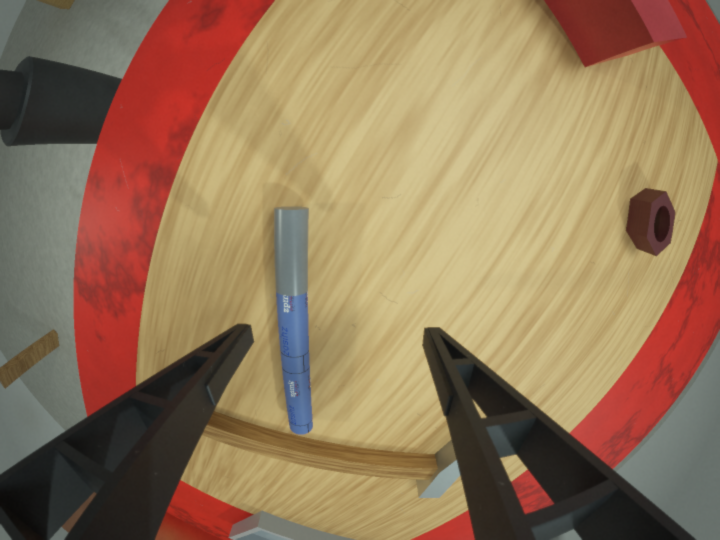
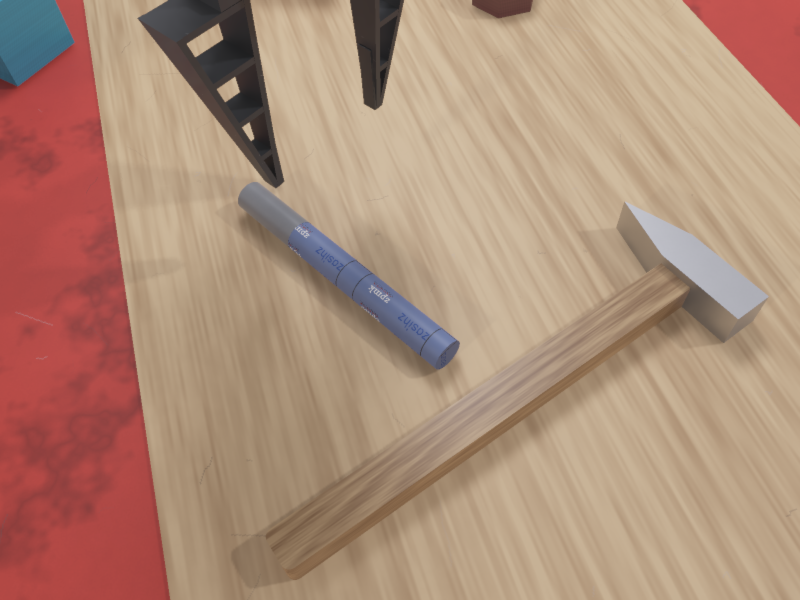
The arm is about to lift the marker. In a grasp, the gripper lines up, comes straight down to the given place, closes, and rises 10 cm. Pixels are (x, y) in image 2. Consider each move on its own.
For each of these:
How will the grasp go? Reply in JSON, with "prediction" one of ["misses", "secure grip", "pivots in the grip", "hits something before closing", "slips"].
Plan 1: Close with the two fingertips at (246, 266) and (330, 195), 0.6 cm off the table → {"prediction": "secure grip"}
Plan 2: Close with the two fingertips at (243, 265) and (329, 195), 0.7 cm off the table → {"prediction": "secure grip"}
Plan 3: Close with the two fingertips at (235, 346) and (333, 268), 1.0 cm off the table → {"prediction": "hits something before closing"}
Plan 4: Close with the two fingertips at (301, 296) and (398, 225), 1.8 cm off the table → {"prediction": "misses"}
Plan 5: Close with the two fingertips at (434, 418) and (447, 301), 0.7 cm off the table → {"prediction": "hits something before closing"}
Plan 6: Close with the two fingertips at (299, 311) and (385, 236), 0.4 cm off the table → {"prediction": "secure grip"}
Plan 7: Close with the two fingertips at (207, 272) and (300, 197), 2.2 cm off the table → {"prediction": "misses"}
